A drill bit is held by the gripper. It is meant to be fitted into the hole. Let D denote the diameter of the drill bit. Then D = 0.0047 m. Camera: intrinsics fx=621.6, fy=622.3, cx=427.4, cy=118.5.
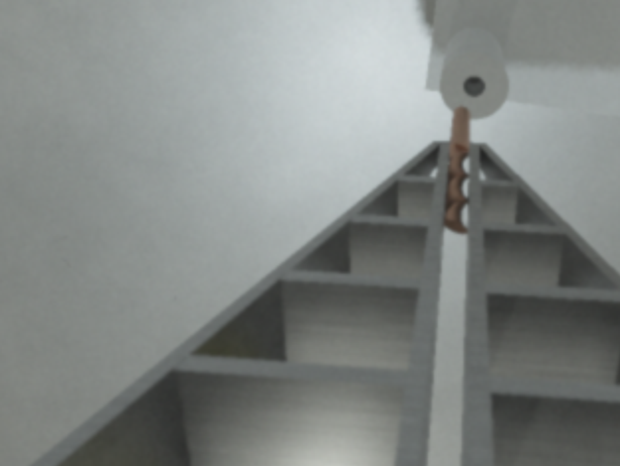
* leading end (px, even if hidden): (461, 114)
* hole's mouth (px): (474, 86)
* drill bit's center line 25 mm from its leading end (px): (459, 146)
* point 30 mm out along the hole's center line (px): (474, 118)
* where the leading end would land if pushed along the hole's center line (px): (462, 100)
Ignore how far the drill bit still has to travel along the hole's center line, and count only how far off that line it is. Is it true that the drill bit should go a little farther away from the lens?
No
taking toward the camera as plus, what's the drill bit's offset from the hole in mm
-4.2 mm
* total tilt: 0°
